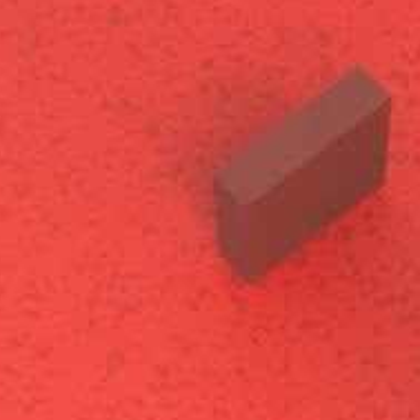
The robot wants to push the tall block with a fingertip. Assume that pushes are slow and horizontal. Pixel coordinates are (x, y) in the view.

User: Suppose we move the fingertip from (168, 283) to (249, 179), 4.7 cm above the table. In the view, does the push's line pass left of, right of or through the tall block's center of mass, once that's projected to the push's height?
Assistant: Left of it

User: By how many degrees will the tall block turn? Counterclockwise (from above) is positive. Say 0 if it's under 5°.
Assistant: -7
